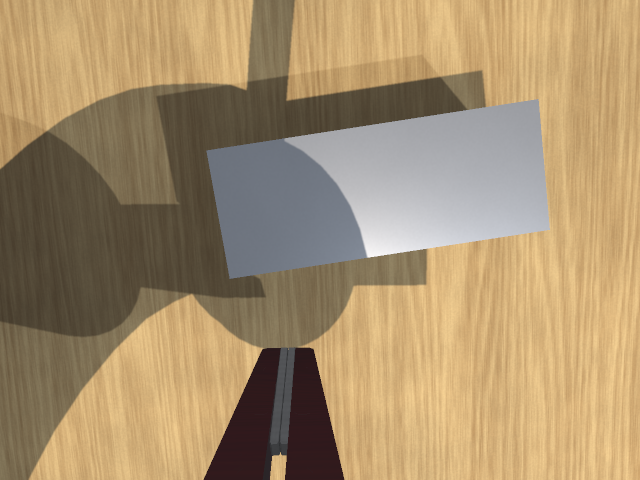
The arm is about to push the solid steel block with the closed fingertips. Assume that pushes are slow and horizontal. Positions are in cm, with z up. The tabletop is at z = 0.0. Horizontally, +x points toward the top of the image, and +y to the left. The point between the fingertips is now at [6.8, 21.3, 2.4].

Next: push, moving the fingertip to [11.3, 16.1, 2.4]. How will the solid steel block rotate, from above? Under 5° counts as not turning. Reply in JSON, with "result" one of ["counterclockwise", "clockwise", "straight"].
{"result": "counterclockwise"}

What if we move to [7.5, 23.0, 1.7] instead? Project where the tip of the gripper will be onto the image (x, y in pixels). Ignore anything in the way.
[242, 323]
